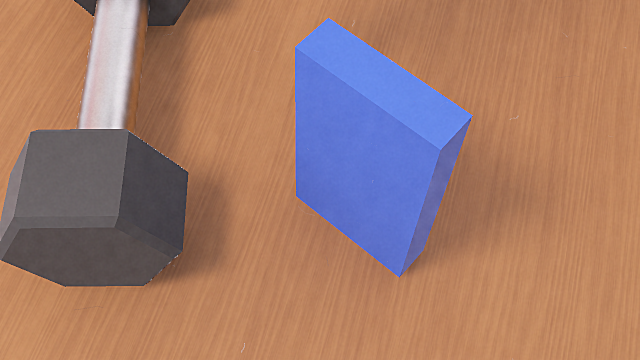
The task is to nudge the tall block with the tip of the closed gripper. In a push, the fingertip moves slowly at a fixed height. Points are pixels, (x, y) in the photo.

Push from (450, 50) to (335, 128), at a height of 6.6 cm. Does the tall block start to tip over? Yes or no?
Yes
